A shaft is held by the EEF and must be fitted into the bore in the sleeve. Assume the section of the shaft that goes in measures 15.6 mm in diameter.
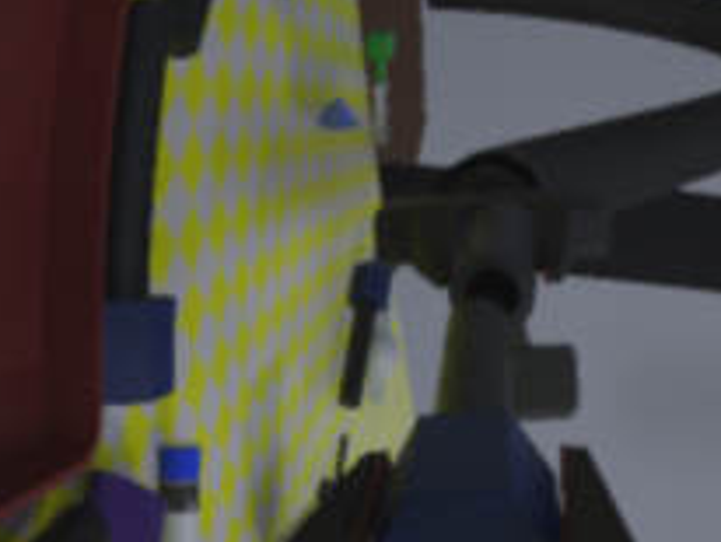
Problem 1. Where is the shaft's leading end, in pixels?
[477, 326]
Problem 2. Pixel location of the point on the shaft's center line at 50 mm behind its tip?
[472, 414]
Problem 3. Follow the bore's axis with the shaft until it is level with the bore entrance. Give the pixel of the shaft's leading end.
[485, 297]
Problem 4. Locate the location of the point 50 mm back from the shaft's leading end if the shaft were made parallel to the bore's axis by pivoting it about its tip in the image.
[457, 414]
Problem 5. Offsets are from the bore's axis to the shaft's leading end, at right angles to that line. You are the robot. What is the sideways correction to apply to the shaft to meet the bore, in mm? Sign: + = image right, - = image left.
+1.7 mm
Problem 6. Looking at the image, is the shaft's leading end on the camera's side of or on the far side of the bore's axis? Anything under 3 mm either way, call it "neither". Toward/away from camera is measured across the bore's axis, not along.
neither
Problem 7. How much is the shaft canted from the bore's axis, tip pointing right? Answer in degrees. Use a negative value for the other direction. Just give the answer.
-3
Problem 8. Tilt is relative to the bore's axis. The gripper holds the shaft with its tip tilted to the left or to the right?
The tip is tilted to the left.
